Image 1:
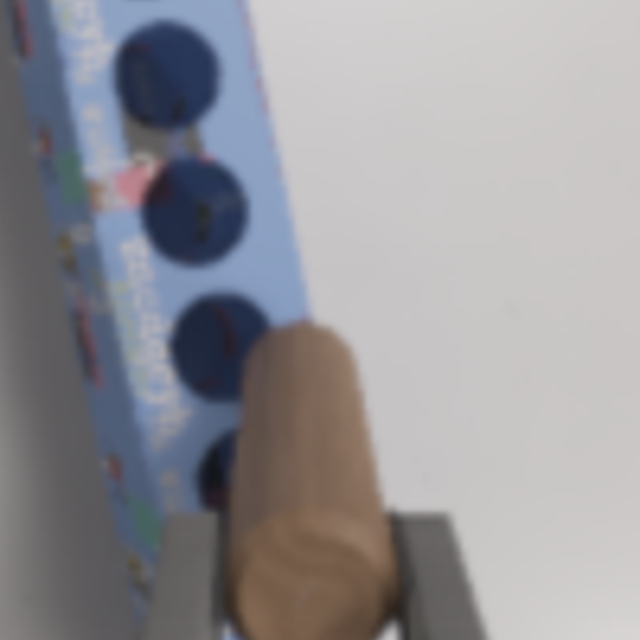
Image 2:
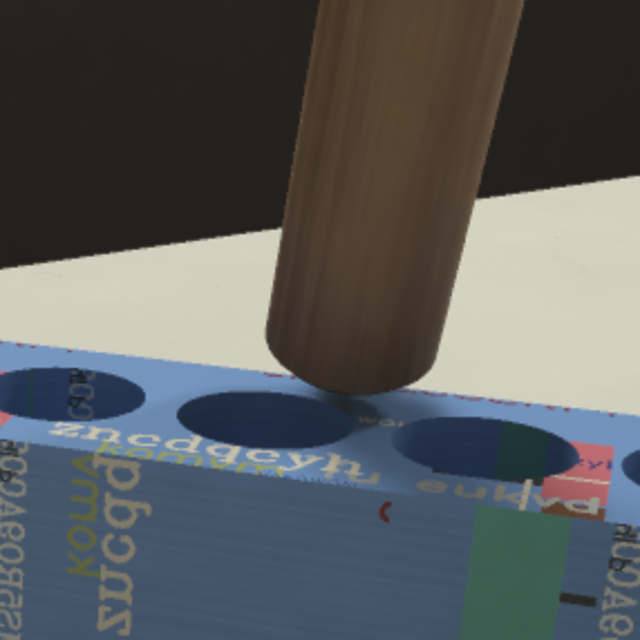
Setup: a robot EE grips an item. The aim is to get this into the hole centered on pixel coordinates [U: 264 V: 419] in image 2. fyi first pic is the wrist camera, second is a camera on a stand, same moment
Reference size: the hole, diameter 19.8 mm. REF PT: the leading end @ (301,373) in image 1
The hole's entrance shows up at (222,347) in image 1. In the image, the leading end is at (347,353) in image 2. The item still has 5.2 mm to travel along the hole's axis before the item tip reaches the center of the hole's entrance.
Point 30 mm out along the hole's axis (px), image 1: (273,354)
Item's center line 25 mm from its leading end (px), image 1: (303,410)
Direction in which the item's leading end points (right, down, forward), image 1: [0.00, -0.24, 0.97]
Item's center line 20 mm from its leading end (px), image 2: (377,210)
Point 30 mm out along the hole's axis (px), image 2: (287,157)
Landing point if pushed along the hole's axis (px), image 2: (343,395)
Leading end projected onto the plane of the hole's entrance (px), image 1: (292,371)

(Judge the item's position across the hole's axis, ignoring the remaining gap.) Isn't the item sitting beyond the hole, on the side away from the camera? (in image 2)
Yes

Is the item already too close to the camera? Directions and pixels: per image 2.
No

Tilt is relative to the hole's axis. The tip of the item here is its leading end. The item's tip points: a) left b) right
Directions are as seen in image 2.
a

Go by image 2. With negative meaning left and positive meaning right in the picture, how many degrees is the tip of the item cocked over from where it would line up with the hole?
-4°

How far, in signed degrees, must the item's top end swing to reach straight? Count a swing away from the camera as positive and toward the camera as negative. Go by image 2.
+20°

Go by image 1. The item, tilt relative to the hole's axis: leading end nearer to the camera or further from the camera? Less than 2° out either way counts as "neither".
Further

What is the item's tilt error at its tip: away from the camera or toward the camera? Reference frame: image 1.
The tip is off by 16° away from the camera.

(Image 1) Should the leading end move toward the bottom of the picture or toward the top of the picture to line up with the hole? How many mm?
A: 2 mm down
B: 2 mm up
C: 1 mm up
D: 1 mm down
B

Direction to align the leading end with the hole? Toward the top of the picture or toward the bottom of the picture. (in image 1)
Up
